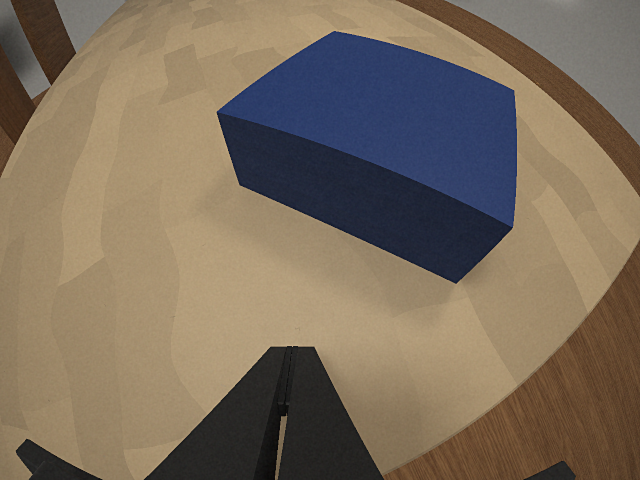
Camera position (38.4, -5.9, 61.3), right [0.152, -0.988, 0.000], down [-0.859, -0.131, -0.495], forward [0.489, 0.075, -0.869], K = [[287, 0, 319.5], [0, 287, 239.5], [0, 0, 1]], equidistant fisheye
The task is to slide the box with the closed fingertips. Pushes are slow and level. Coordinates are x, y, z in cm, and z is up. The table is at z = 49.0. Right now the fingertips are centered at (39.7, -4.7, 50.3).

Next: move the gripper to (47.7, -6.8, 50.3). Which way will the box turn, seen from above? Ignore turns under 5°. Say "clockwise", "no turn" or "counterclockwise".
no turn
